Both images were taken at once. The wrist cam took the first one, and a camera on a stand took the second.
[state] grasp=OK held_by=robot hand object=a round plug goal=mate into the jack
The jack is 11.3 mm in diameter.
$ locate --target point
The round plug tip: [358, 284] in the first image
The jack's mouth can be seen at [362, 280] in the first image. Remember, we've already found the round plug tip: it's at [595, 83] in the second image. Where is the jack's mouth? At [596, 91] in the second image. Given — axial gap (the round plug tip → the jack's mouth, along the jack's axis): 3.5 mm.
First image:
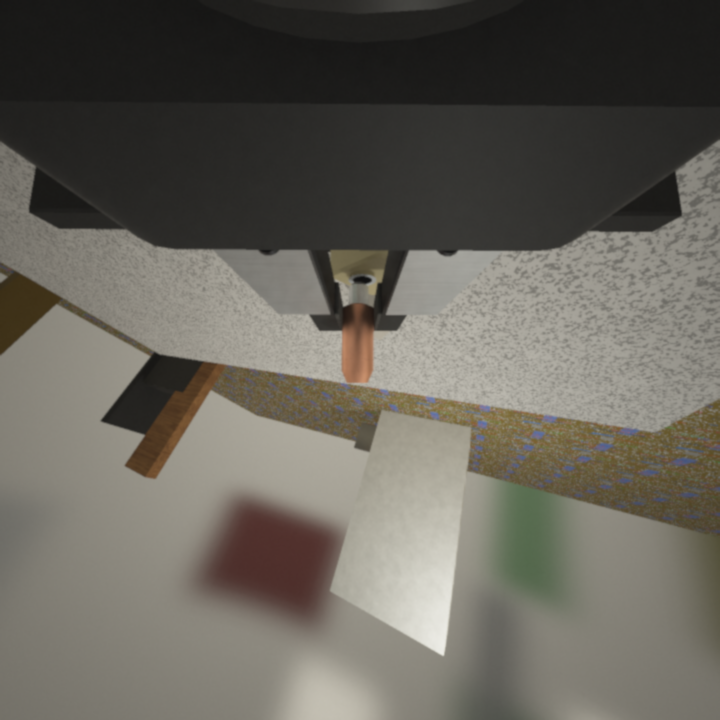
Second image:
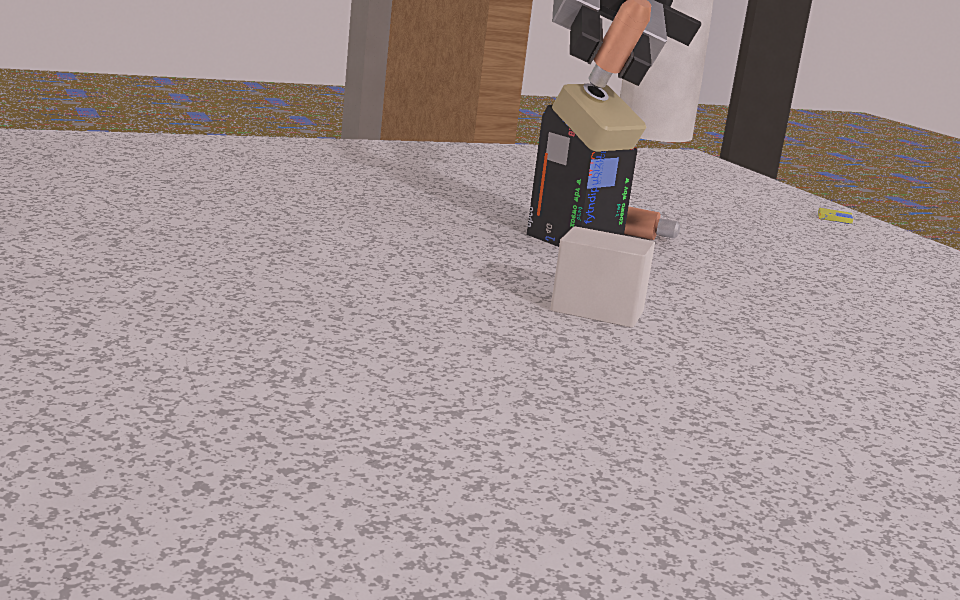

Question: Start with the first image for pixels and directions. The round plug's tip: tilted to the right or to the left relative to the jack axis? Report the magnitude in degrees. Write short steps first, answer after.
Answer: Tip at [358, 284]
50 mm back along its center line: [357, 372]
If it were straight, that would be at [358, 372]
The difference has a component of 1.2 px to the left
At about 1.83 px/mm, that's 1.2 / 1.83 = 0.7 mm
Its back end leans asin(0.7 / 50) = 1° that way, so its tip points to the right
Final answer: Right, 1°

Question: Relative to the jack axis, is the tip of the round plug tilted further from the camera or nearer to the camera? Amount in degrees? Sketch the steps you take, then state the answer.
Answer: If it were straight, the round plug would be seen about 67° from end-on
It's seen about 69° from end-on
Its back end leans 69 - 67 = 2° further from the camera, so its tip points nearer to the camera
Final answer: Nearer, 2°
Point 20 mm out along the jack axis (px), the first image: [362, 314]
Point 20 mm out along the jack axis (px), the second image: [612, 63]
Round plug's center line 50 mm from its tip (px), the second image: [637, 10]
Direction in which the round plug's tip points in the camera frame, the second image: [-0.39, 0.69, 0.61]
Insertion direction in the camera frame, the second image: [-0.41, 0.70, 0.59]
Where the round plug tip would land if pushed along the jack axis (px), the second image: [592, 88]
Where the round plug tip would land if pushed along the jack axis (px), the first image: [358, 278]
